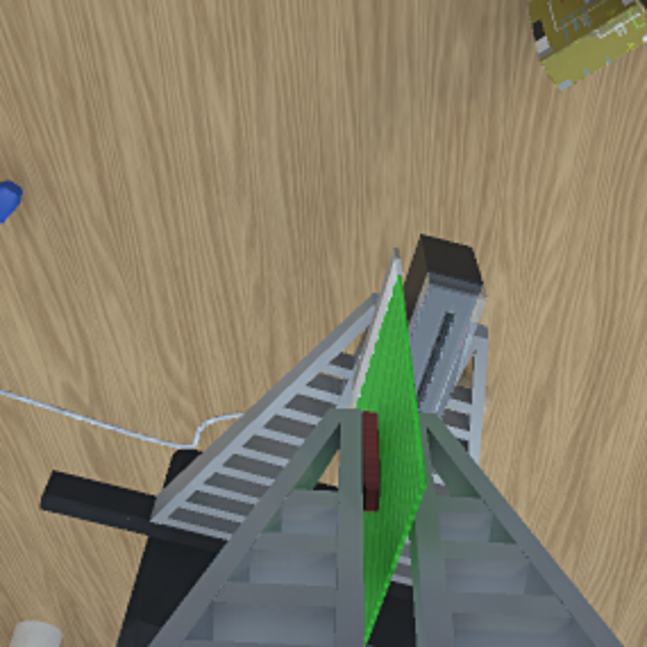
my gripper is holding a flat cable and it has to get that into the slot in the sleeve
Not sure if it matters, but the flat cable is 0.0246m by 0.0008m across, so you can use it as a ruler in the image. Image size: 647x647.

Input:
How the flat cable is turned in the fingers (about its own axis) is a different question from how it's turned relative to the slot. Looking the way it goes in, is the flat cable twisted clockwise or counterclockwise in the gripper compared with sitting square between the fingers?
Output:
It's twisted clockwise in the gripper.
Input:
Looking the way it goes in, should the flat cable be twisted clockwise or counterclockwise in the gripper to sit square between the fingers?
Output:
It should be twisted counterclockwise in the gripper.
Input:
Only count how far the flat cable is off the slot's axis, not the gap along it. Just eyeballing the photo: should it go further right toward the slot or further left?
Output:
It should go further right.
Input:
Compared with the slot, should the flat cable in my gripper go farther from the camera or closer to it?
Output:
It should go farther from the camera.
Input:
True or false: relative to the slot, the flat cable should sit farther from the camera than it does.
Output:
True
